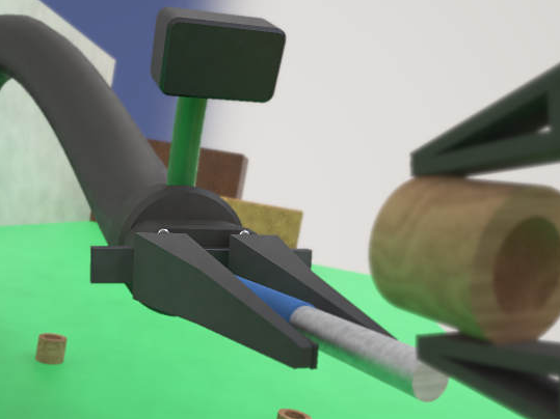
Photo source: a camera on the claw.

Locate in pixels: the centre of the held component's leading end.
[420, 243]
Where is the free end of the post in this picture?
[431, 379]
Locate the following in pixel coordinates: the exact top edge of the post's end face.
[438, 356]
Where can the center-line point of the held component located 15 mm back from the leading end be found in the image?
[513, 264]
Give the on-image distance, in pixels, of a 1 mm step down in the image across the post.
5.4
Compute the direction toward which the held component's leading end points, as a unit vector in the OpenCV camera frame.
[-0.43, -0.17, 0.89]
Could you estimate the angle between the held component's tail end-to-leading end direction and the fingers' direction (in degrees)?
12°
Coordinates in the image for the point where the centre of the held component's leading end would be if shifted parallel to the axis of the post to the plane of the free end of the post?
[355, 232]
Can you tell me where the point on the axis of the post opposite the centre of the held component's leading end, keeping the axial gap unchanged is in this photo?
[499, 409]
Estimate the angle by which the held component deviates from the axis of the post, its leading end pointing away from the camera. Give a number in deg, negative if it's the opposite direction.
-3
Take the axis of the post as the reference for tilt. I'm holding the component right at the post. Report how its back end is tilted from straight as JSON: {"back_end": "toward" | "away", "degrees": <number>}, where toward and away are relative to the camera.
{"back_end": "away", "degrees": 3}
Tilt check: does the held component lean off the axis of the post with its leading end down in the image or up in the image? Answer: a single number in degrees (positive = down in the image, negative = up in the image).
-2
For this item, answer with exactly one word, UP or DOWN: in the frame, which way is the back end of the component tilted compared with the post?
DOWN
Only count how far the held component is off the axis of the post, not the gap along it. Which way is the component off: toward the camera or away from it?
Toward the camera, 27.0 mm.
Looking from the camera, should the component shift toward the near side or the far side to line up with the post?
Far side
